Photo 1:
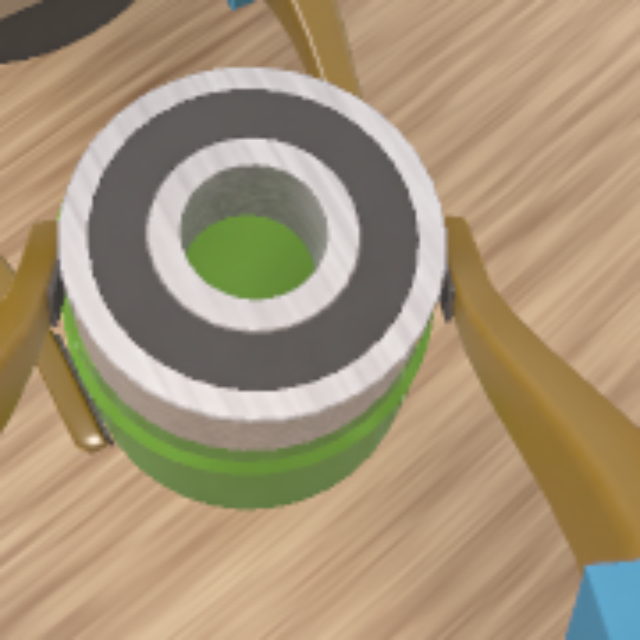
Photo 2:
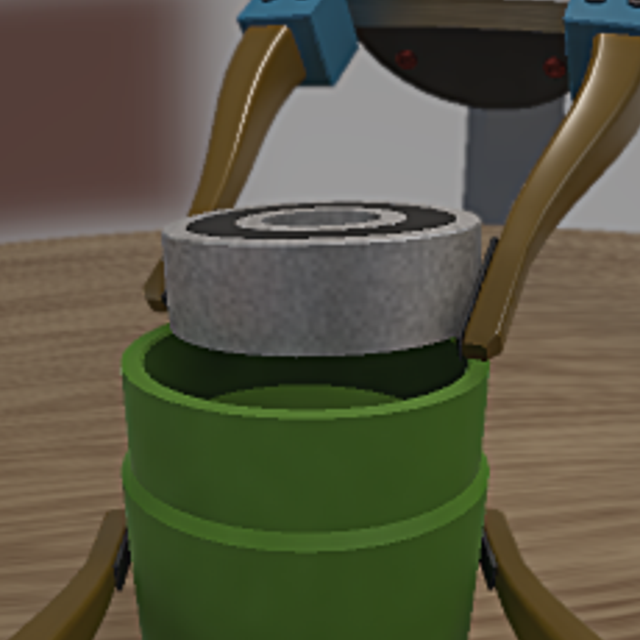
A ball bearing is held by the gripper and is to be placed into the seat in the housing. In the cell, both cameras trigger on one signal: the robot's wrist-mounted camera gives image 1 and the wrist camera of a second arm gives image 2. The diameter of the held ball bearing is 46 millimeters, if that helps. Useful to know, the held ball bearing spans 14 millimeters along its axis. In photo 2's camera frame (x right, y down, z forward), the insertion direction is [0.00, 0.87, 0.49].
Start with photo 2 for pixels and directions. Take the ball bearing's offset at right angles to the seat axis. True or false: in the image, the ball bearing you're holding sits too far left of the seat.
False
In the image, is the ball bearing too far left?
No
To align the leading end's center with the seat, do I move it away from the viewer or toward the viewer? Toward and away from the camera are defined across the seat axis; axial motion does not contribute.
toward
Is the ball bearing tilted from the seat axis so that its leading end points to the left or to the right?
right
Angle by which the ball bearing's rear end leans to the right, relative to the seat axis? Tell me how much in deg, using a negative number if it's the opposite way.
-2.5
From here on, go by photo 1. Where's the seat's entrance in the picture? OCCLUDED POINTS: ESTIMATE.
(247, 244)
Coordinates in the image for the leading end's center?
(248, 276)
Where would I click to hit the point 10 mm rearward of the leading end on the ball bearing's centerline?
(252, 244)
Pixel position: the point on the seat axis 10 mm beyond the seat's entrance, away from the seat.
(247, 212)
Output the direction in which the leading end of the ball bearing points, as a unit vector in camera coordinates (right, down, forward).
[-0.07, 0.44, 0.90]
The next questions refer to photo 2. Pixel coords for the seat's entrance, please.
(305, 348)
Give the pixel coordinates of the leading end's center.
(324, 311)
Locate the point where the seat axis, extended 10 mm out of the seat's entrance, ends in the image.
(305, 281)
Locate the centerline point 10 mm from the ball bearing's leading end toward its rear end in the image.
(321, 246)
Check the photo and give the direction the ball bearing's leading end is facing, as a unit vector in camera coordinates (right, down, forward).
[0.04, 0.88, 0.47]
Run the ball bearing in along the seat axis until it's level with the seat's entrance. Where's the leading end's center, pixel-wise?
(324, 337)
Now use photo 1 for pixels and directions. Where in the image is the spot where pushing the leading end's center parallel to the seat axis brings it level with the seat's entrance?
(248, 287)
